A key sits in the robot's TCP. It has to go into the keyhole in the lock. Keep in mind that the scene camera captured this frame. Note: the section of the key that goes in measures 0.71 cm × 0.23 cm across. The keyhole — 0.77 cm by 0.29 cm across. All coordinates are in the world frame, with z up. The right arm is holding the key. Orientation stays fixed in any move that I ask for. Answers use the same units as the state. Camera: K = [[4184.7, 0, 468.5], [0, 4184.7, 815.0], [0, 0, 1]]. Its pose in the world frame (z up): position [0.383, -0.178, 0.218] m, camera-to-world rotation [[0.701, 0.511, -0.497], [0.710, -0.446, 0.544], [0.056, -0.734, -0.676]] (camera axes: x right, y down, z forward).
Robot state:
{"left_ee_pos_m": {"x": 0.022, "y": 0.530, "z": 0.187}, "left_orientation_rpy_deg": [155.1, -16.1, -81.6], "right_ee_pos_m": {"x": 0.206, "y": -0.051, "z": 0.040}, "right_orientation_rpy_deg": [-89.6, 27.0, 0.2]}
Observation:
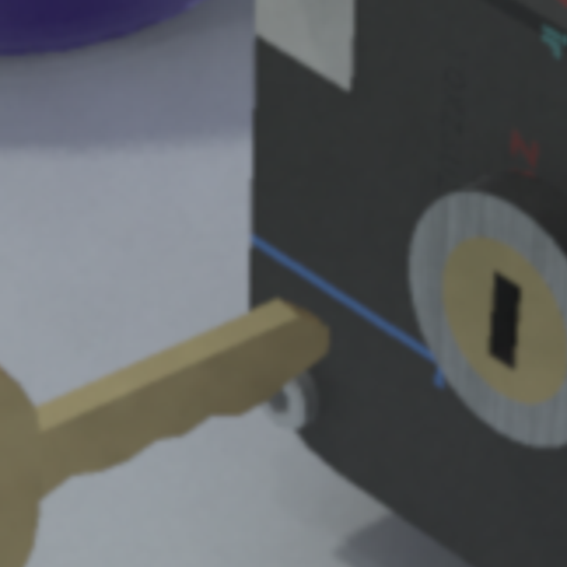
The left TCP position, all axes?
{"x": 0.022, "y": 0.530, "z": 0.187}
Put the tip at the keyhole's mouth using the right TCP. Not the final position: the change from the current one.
{"x": 0.005, "y": 0.014, "z": -0.003}
